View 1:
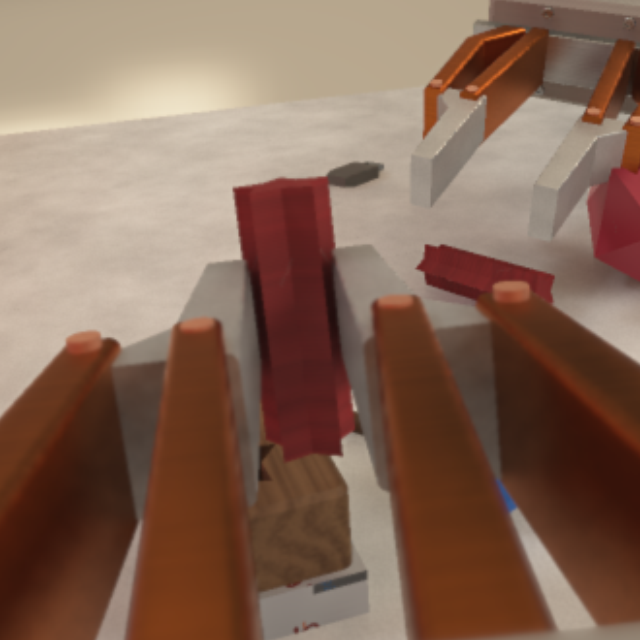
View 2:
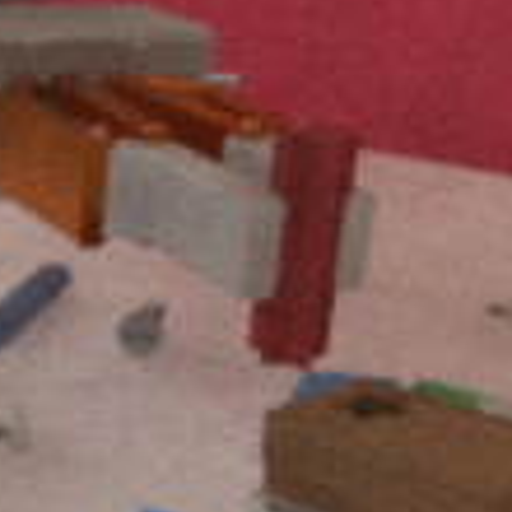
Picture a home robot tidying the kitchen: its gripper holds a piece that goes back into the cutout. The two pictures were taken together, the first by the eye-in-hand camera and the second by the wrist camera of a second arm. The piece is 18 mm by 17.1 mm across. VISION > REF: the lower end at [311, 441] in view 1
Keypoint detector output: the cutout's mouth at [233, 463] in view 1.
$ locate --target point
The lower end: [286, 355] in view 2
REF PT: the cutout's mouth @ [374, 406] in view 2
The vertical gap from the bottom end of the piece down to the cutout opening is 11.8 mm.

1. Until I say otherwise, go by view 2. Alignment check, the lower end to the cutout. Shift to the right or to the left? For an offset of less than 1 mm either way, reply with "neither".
Right
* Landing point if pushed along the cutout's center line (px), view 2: [285, 405]
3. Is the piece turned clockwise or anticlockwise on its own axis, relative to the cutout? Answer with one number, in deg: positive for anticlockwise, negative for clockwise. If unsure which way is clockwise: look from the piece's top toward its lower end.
-13.9
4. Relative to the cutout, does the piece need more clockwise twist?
No.
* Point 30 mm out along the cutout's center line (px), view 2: [380, 277]
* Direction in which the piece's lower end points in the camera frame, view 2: [-0.16, 0.84, 0.52]
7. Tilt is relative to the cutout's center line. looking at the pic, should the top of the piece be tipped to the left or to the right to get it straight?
left
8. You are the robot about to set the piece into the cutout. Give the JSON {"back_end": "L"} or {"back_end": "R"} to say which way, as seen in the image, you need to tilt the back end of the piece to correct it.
{"back_end": "L"}
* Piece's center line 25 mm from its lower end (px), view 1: [296, 320]
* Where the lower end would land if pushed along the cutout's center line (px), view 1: [315, 490]
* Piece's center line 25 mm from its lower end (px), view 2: [301, 249]
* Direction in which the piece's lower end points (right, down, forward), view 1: [0.12, 0.97, 0.20]
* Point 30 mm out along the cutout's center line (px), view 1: [219, 339]
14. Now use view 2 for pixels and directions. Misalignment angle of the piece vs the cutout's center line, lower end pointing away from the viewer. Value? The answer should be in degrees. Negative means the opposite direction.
5.6
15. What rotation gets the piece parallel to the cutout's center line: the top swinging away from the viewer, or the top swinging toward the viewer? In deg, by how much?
Away, 5.6°
